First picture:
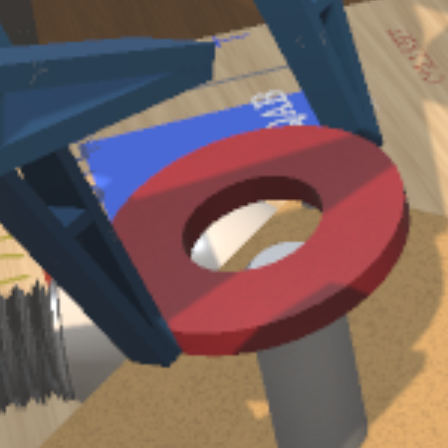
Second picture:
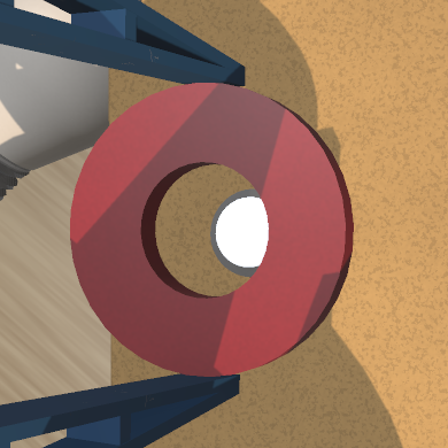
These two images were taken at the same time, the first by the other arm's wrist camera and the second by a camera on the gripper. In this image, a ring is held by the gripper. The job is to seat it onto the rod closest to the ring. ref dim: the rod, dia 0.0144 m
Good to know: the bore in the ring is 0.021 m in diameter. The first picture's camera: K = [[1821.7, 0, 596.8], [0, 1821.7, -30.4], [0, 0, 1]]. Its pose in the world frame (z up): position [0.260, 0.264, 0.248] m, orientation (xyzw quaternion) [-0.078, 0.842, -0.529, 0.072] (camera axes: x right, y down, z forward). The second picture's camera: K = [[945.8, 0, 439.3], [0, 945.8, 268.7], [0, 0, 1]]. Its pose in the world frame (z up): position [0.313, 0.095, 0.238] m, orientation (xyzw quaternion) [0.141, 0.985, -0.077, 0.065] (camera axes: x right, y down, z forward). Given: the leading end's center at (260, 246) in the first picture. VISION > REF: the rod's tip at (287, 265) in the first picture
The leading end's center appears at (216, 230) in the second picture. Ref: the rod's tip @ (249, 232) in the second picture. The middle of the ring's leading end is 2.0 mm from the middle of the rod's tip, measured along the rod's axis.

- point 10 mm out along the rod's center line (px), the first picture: (276, 211)
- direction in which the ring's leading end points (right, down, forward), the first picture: [0.14, 0.83, 0.54]
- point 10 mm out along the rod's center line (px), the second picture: (226, 226)
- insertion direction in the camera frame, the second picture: [0.15, 0.04, 0.99]
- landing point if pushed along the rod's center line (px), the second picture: (221, 231)
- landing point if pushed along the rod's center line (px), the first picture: (262, 257)

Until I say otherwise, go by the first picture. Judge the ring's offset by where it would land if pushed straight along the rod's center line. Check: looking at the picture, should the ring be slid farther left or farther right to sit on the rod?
Farther right

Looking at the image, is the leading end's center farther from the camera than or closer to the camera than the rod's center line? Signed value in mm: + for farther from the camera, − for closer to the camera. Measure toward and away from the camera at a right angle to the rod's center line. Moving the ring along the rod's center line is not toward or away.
3

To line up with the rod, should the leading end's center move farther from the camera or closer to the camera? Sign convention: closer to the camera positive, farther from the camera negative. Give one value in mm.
3

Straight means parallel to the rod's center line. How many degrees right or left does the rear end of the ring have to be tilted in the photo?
5° right.

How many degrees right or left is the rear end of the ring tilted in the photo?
5° left.

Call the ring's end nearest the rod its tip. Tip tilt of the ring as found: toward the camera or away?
As found, the tip is tilted 2° away from the camera.

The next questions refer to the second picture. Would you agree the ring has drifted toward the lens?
No

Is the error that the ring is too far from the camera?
Yes

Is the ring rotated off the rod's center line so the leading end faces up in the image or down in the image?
up
